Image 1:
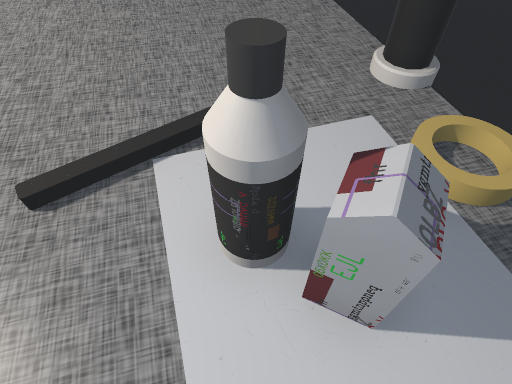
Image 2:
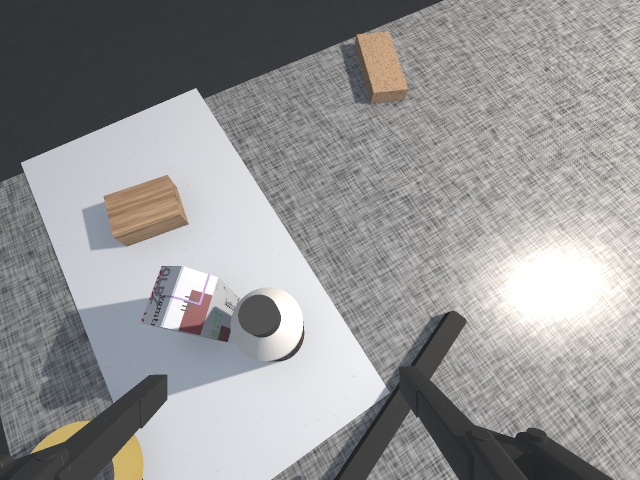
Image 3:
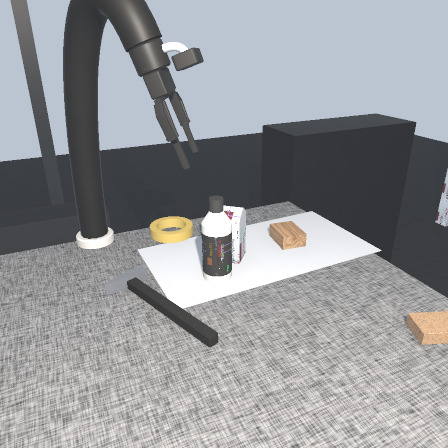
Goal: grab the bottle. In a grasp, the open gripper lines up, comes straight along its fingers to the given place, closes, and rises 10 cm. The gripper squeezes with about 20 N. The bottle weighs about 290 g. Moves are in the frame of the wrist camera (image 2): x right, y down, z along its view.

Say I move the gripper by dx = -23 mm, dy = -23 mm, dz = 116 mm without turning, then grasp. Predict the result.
A finger catches its edge, and pushes it aside.

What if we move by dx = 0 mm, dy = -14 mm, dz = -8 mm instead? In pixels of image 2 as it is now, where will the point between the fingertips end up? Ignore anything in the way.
[283, 356]

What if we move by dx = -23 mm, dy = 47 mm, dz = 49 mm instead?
[254, 428]
